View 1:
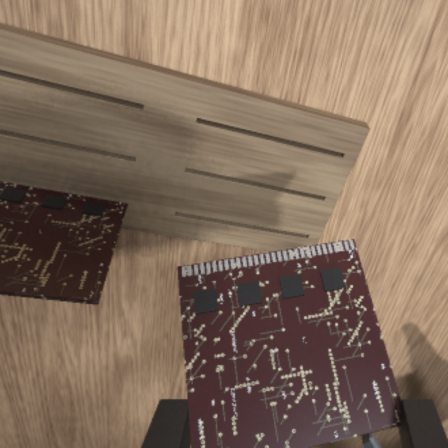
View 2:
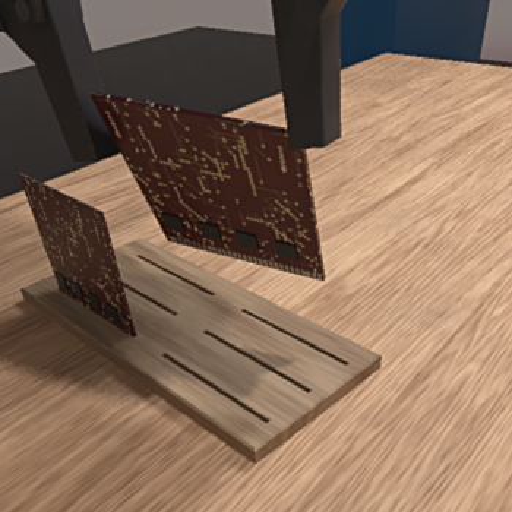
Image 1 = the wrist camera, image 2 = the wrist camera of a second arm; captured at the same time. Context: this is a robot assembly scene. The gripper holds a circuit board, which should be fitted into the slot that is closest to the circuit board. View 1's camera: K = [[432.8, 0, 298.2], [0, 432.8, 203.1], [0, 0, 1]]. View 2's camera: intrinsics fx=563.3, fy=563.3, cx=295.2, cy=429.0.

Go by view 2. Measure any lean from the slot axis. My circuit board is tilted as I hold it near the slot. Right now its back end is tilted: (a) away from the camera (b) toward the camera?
b

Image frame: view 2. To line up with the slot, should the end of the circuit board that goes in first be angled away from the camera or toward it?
toward

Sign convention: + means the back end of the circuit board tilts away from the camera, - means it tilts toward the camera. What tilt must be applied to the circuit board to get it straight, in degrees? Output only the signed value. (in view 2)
+25

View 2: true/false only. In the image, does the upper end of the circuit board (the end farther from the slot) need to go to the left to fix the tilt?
false

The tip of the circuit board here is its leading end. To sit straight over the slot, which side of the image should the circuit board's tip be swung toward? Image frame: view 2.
Left

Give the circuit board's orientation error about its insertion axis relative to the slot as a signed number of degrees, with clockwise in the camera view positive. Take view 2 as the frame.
-19°

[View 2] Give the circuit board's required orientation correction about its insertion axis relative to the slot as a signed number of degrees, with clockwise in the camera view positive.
19°

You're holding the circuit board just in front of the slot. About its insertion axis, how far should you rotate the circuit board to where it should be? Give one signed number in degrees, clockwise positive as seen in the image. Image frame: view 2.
+19°
